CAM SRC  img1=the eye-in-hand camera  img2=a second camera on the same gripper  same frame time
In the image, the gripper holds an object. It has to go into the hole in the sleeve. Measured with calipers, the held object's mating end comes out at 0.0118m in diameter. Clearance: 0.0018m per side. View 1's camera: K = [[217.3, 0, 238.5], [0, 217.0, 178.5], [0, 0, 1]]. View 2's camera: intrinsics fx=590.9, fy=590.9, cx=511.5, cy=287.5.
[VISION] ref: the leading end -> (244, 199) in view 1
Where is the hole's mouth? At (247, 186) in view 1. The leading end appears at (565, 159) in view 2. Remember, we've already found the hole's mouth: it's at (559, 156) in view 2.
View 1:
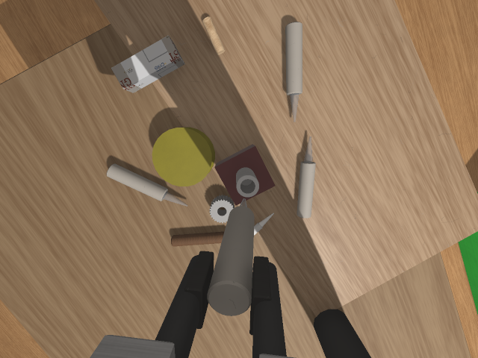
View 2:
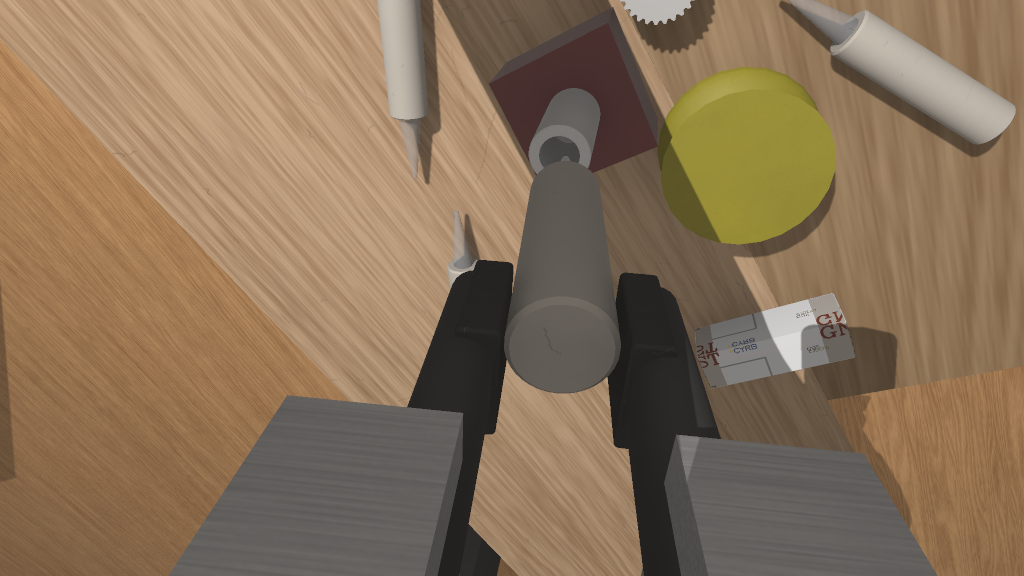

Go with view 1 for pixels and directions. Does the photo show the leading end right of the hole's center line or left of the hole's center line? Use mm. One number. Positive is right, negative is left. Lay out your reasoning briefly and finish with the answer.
Leading end at (244, 199), hole at (247, 186)
Gap along the axis ≈ 21.1 mm
Pushed straight in, it lands at (243, 193)
Its miss has a component of 5.8 px left
Scale that way ≈ 0.97 px/mm
Offset = 5.8 / 0.97 = 6.0 mm
So: -6.0

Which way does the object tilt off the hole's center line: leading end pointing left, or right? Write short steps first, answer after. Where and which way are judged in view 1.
Leading end at (244, 199)
50 mm back along its center line: (240, 226)
If it were straight, that would be at (247, 220)
The difference has a component of 8.7 px left
At about 1.39 px/mm, that's 8.7 / 1.39 = 6.3 mm
Its rear end leans asin(6.3 / 50) = 7° that way, so its leading end points right
So: Right

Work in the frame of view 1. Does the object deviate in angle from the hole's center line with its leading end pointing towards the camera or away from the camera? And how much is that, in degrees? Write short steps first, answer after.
If it were straight, the object would be seen about 18° from end-on
It's seen about 23° from end-on
Its rear end leans 23 - 18 = 5° away from the camera, so its leading end points towards the camera
So: Towards, 5 degrees

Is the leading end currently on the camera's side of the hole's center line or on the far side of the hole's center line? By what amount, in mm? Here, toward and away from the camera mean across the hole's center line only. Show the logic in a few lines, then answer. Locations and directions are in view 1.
View 1: leading end at (244, 199), hole at (247, 186)
View 2: leading end at (565, 159), hole at (559, 156)
Let g be the gap along the axis, d the offset away from view 1's camera, and s the offset to the right in view 1
s ≈ -6.0 mm
In view 1 it looks 11.1 mm out along the axis: 0.25 g + 0.97 d + 0.05 s = 11.1
In view 2 it looks 0.3 mm out along the axis: 0.38 g - 0.82 d + 0.43 s = 0.3
Solving: g = 21.2 mm, d = 6.3 mm
So: Far side, 6.3 mm

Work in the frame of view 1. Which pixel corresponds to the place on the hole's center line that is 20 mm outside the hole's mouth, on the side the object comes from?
(249, 191)

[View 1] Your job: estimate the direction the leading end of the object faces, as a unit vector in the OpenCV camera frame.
[0.08, -0.30, 0.95]

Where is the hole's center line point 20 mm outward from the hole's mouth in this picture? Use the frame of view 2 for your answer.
(552, 177)

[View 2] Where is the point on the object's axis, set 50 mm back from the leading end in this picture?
(564, 213)

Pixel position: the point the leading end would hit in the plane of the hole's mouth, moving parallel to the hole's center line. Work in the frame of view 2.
(572, 137)

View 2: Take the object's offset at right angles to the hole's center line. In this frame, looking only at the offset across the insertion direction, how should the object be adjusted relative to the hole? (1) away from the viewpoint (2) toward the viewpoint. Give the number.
1
